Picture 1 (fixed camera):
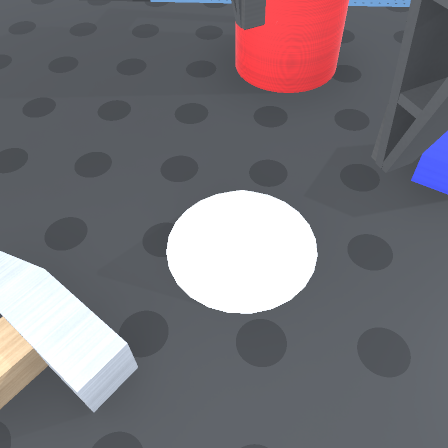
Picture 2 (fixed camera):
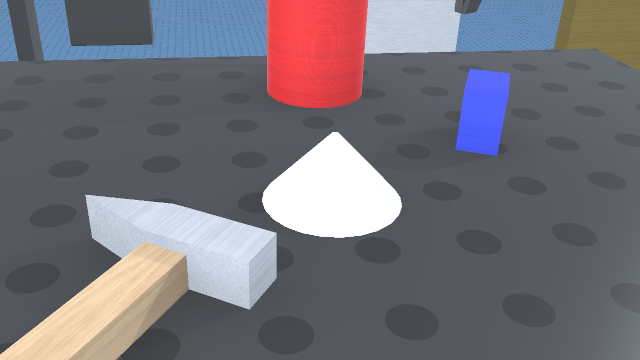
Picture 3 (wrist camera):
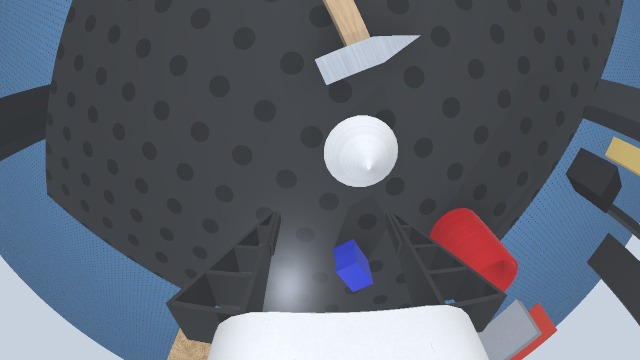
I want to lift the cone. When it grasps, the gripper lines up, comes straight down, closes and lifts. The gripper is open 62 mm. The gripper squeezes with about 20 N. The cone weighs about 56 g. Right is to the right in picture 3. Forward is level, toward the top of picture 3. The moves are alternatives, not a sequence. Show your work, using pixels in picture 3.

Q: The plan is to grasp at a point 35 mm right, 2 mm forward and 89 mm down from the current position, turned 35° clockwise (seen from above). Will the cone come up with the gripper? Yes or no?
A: Open fingertips: [339, 141] and [391, 179]
Their height above the table: 26 mm
Way in: clear.
The fingers overlap it by 13 mm from their tips.
They meet a corner or a slope.
That's too steep for friction to hold.
Answer: No

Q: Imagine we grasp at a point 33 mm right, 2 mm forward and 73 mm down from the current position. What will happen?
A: Open fingertips: [331, 167] and [402, 168]
Their height above the table: 43 mm
Way in: clear.
Between the pads: nothing. They close 4 mm short of it.
Answer: The fingers miss it, and close on air.

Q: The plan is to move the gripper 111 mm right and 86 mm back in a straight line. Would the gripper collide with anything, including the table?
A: Path of the gripper's tip: [333, 216] to [457, 294]
Height above the table: 116 mm to 116 mm
Nothing is in the way.
Answer: No
